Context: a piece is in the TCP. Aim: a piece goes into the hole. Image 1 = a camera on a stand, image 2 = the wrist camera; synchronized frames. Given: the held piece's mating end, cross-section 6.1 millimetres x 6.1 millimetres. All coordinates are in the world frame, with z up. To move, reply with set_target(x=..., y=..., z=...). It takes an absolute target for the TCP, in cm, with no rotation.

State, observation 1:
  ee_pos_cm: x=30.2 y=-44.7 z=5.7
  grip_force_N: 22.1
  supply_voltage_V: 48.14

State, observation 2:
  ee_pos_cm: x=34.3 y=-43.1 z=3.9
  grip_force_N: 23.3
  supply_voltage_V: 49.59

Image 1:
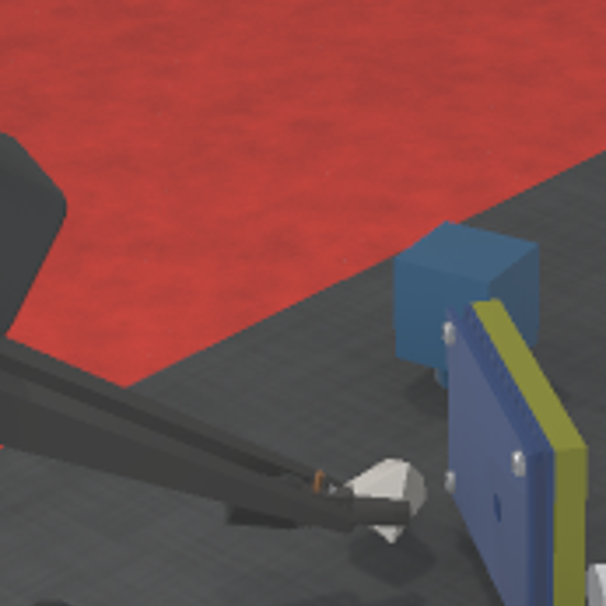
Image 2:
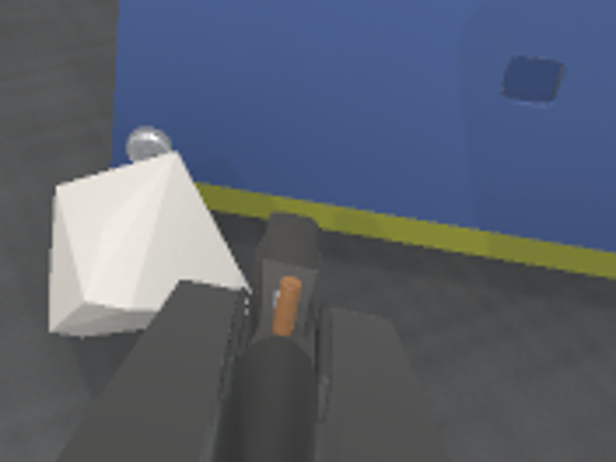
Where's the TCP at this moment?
x=34.3 y=-43.1 z=3.9
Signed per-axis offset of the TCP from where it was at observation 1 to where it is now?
x=4.1 y=1.6 z=-1.8
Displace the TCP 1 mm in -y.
set_target(x=34.3, y=-43.2, z=3.9)
